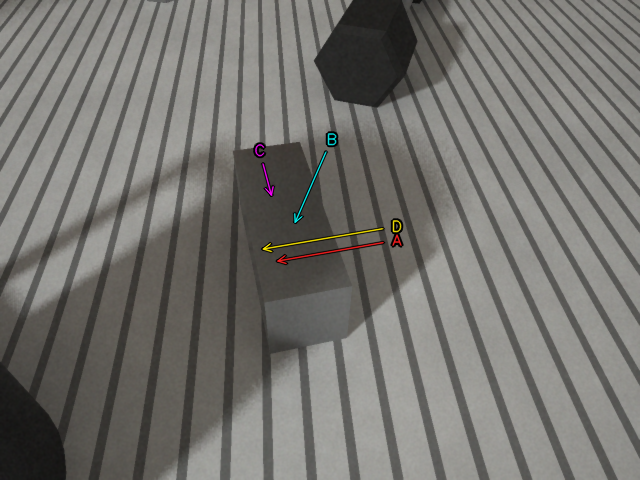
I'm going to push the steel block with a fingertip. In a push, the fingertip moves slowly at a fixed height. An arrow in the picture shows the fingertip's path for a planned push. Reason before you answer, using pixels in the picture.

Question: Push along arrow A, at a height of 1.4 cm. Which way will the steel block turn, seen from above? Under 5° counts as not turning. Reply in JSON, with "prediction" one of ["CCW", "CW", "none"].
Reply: Center of mass: (286, 238)
Path: (383, 242) to (277, 260)
Looking along the push, its line passes 0.9 cm left of the center of mass.
Pushing on the left turns it clockwise.
Answer: {"prediction": "CW"}
